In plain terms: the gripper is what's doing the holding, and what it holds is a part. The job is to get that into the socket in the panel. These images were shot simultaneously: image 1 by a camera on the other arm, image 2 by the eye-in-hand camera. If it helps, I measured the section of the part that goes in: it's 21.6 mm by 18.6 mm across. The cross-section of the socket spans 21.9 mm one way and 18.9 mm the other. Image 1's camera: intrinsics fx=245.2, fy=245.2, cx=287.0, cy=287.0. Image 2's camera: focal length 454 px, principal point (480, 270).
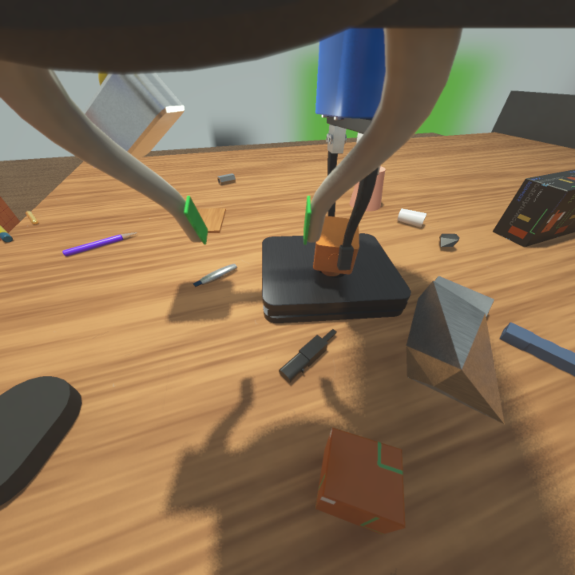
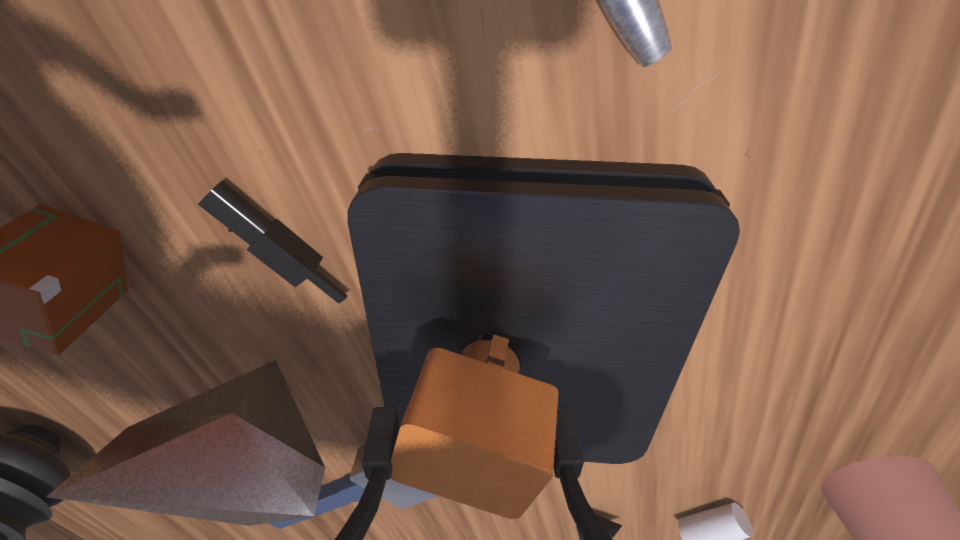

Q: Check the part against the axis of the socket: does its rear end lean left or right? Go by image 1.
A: Right
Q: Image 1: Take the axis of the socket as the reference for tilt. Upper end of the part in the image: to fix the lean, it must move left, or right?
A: left
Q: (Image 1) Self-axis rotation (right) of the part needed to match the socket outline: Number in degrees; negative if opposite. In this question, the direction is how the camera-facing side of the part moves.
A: 15
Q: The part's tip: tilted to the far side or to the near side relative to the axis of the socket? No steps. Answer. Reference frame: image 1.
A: Far side
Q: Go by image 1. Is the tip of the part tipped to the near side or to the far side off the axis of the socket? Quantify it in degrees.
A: Far side, 6°
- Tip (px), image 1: (330, 268)
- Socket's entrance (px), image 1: (334, 270)
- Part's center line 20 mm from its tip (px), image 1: (334, 250)
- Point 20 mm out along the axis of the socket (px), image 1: (337, 250)
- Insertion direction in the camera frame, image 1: [-0.01, 0.74, 0.67]
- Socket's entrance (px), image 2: (489, 363)
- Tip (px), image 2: (490, 360)
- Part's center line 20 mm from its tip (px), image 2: (478, 414)
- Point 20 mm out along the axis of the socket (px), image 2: (484, 418)
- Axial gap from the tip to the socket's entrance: 1.1 mm
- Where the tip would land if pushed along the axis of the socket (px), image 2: (490, 357)
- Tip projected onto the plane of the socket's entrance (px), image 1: (330, 269)
